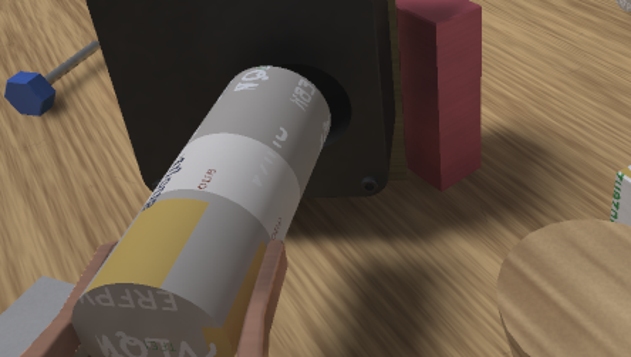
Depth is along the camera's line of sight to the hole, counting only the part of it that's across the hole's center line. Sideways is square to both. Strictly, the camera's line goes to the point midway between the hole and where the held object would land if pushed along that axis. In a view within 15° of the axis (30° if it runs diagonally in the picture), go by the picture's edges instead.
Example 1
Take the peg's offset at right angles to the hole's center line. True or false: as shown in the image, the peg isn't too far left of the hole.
False
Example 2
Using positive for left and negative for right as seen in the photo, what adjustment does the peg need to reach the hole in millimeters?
-5.1 mm
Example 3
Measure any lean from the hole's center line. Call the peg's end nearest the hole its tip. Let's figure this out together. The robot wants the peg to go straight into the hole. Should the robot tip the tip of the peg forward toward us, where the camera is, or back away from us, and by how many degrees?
Back away from us, 2 degrees.
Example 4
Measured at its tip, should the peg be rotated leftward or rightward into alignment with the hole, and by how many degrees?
Leftward, 5°
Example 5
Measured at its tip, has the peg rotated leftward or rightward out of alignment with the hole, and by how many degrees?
Rightward, 5°
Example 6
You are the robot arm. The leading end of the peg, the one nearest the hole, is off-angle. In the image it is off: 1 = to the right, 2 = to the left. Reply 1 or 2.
1
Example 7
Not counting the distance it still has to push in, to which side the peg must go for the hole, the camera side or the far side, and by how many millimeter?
To the far side, 3.6 mm.
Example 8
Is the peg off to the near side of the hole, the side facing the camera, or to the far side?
near
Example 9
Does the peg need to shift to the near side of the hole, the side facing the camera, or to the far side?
far
